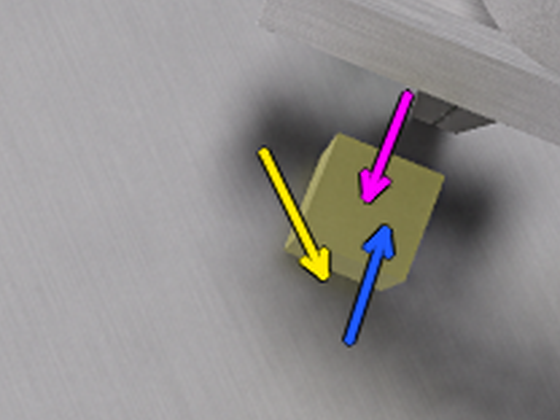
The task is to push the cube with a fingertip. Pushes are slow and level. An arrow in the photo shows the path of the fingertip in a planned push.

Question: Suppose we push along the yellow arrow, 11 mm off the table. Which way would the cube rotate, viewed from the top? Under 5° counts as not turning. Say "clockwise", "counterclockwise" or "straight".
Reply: counterclockwise
